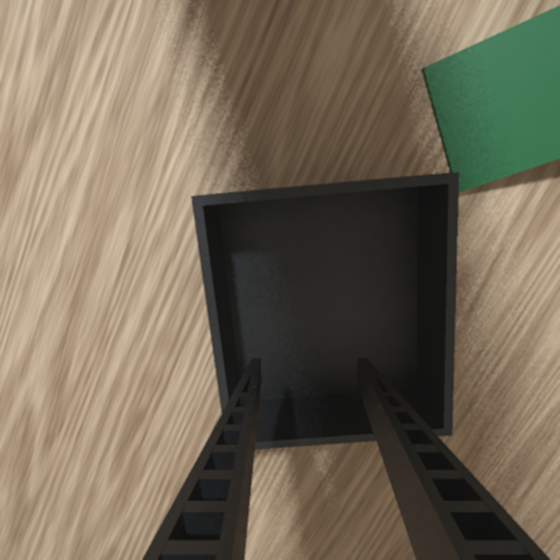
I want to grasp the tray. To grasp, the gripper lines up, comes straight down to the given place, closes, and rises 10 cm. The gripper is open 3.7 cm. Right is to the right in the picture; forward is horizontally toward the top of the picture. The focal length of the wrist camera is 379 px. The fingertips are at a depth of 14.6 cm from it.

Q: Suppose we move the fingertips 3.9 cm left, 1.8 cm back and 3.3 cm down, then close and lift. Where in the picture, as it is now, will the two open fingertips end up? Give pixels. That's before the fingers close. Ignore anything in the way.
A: (184, 372) and (261, 372)

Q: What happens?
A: It's held firmly, and lifts cleanly.

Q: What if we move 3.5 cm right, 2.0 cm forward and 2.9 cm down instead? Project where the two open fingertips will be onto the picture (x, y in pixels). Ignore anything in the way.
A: (342, 298) and (425, 298)

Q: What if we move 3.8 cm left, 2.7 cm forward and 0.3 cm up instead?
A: (155, 306) and (257, 305)
